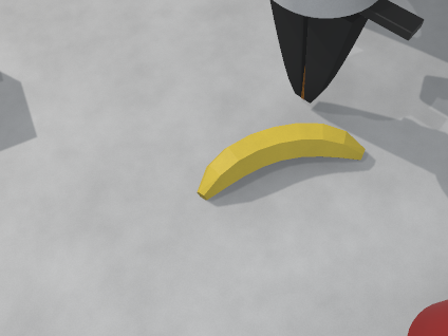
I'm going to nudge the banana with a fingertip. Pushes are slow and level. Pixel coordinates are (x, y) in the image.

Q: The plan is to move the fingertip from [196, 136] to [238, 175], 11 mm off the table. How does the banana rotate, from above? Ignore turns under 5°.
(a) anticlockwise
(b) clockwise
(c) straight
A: a
